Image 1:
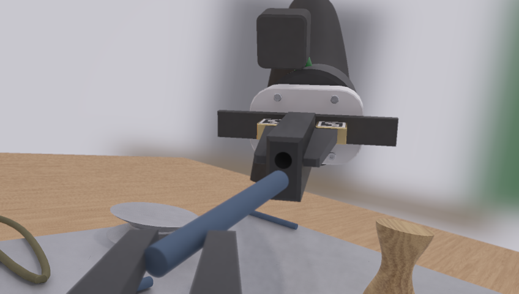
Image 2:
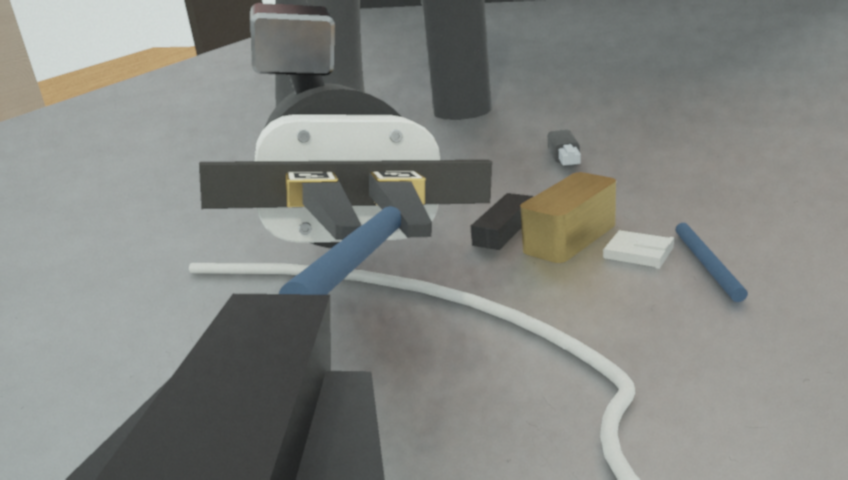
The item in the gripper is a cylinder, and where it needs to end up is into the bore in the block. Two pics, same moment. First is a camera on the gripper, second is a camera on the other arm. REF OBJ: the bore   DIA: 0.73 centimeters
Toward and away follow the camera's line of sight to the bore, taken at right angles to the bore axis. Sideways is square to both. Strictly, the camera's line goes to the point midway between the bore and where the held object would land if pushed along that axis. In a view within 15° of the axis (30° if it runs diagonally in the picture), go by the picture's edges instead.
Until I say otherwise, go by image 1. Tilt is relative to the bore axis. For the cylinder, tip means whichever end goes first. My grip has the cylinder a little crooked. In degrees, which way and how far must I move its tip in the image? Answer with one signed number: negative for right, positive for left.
13.0°
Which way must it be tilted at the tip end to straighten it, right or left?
left
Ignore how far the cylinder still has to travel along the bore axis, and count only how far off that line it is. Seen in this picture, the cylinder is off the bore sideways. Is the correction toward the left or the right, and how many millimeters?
Toward the left, 2 mm
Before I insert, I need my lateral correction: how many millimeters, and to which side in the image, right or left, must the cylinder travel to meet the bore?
2 mm, left
